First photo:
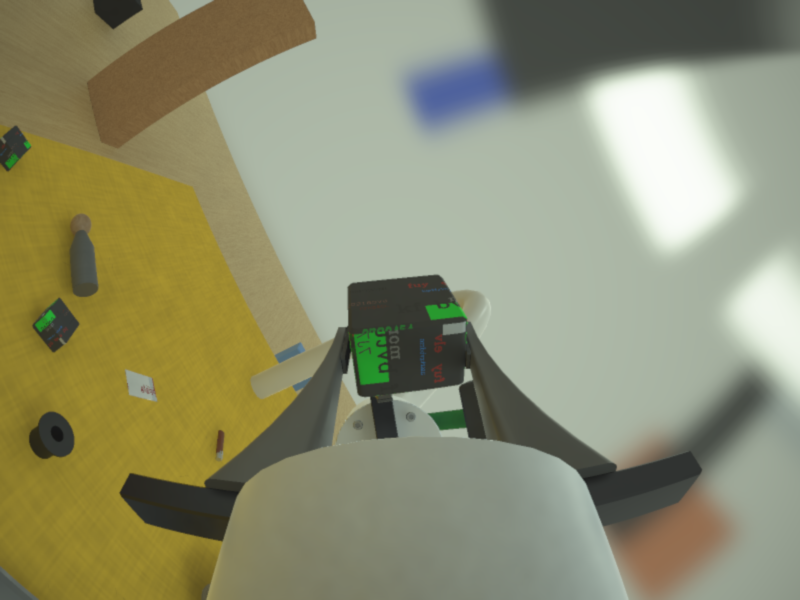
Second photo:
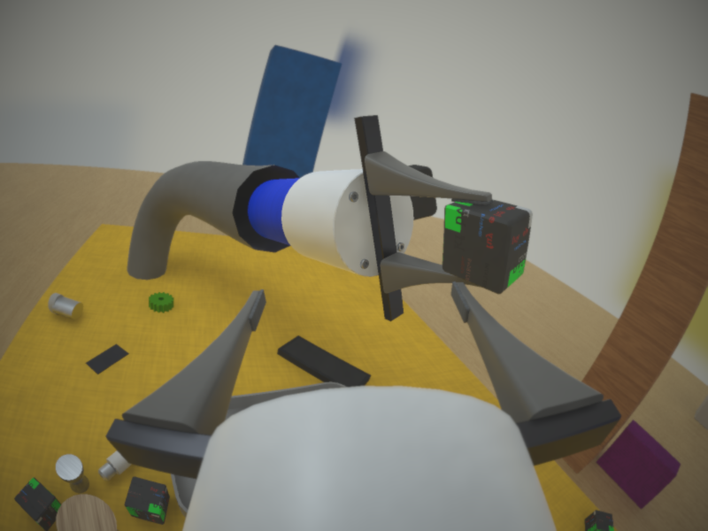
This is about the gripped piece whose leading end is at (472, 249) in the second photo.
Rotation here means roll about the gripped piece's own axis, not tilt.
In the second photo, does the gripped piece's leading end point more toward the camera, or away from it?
Toward
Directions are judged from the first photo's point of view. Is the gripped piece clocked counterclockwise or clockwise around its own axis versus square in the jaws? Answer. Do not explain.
Counterclockwise
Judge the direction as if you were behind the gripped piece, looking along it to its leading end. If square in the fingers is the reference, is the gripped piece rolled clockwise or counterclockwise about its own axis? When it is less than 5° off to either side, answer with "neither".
Counterclockwise
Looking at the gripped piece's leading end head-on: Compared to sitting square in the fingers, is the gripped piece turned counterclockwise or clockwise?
Clockwise
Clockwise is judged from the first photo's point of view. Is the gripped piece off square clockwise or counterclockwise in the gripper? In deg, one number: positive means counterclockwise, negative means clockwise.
7
